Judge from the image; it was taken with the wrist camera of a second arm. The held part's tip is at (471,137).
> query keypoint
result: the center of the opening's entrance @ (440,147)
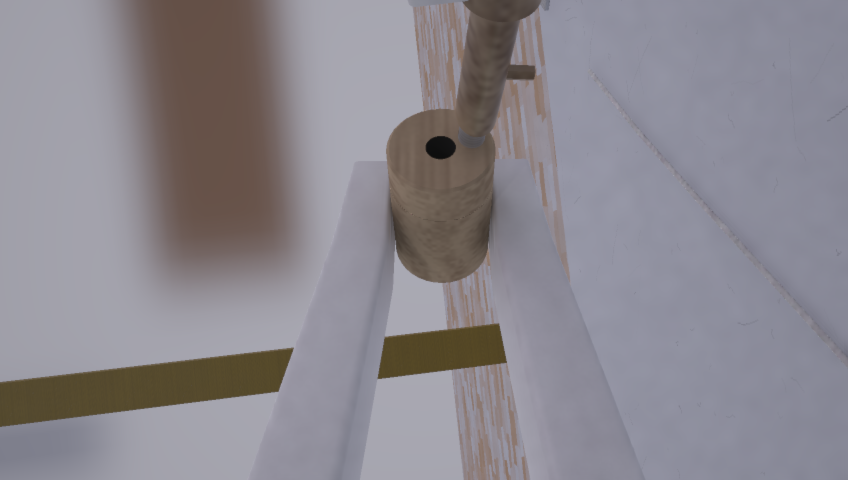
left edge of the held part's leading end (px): (457,136)
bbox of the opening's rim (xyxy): [425, 135, 455, 159]
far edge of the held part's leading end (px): (471,126)
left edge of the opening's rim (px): (425,147)
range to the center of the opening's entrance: 10.5 cm
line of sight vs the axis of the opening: 40°
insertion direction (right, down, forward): [0.03, 0.55, 0.84]
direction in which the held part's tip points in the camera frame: [-0.06, 0.45, 0.89]
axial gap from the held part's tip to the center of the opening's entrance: 0.4 mm
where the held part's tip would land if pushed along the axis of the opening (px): (471,139)
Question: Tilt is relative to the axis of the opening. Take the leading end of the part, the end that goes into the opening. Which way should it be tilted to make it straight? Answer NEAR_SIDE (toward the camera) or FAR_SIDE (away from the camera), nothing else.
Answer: NEAR_SIDE
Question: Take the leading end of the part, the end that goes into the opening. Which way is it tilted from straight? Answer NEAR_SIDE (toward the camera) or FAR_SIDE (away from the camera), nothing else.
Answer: FAR_SIDE
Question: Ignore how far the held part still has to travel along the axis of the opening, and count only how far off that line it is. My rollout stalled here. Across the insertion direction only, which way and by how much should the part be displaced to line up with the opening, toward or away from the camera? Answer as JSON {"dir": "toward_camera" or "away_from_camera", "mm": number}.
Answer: {"dir": "toward_camera", "mm": 1.5}
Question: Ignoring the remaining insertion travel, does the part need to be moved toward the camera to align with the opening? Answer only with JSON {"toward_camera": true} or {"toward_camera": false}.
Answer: {"toward_camera": true}
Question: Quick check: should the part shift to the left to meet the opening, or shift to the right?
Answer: It should shift to the left.
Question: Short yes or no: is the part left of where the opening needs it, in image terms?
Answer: No
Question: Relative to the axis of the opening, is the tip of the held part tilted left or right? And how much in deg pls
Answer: left, 5°
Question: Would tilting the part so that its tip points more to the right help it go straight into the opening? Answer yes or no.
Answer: yes
